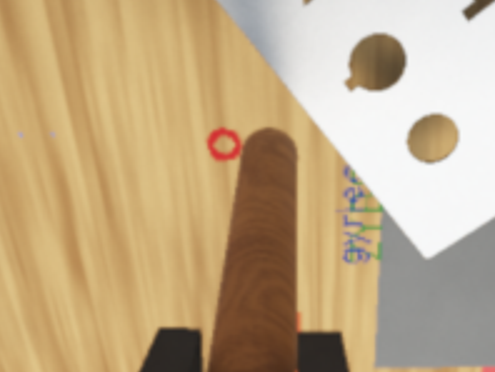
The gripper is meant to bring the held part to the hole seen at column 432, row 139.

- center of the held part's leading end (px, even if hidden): (269, 152)
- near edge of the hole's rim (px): (431, 112)
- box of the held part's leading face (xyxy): [247, 131, 292, 173]
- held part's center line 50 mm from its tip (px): (260, 271)
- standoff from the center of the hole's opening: 11 mm
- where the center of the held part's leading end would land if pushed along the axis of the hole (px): (271, 133)
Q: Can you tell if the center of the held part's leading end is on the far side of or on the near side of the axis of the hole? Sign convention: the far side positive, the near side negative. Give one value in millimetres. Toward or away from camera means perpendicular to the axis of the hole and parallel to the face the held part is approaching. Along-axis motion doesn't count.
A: -8
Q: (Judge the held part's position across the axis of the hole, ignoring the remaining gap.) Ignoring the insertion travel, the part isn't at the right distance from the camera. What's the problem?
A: It's too close to the camera.
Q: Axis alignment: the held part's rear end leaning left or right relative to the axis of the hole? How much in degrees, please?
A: 0°
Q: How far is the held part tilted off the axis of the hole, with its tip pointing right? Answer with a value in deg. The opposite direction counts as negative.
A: 0
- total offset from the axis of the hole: 38 mm
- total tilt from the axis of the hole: 1°
